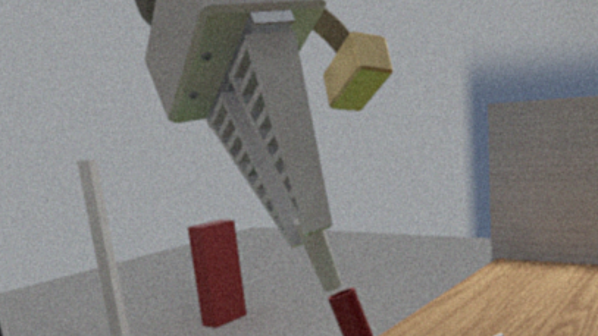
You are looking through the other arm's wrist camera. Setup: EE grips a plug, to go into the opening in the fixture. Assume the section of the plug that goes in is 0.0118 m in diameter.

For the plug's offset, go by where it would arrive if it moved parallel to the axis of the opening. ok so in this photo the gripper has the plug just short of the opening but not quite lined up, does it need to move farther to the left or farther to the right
farther to the right
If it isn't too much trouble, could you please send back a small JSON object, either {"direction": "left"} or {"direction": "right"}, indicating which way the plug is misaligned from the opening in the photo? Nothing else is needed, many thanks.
{"direction": "left"}
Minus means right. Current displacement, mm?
2.6 mm
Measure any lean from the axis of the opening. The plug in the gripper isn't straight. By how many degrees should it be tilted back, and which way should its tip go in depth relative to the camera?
17°, tip toward the camera
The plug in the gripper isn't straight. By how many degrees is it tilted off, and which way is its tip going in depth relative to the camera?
17°, tip away from the camera
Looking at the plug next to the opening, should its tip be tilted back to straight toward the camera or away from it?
Its tip should be tilted back toward the camera.
